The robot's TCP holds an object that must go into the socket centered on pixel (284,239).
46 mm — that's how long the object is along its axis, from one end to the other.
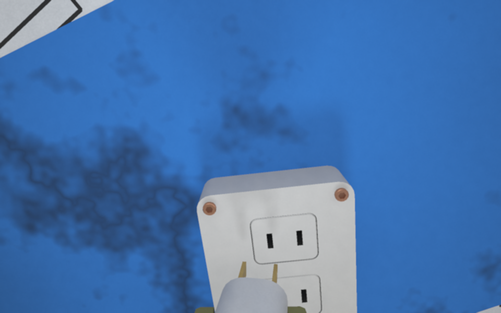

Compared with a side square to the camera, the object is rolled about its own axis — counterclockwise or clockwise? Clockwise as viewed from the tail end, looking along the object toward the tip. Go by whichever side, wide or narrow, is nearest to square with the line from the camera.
Counterclockwise
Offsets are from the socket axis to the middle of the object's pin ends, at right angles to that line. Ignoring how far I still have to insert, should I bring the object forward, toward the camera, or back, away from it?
I should bring it forward.
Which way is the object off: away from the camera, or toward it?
away
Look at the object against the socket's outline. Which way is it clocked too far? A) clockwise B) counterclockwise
A
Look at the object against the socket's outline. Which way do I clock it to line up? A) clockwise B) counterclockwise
B
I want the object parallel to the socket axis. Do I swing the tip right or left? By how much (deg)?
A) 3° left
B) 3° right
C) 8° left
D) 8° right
C
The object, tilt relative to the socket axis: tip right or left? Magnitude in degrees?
8° right
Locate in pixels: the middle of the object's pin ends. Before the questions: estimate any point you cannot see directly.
(260, 269)
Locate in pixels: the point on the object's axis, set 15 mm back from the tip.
(255, 293)
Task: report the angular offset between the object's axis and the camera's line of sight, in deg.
35
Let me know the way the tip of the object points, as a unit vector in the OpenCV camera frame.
[0.14, -0.26, 0.96]
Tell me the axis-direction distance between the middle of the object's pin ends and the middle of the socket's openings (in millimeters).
9
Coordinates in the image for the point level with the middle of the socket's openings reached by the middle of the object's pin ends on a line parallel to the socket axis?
(259, 255)
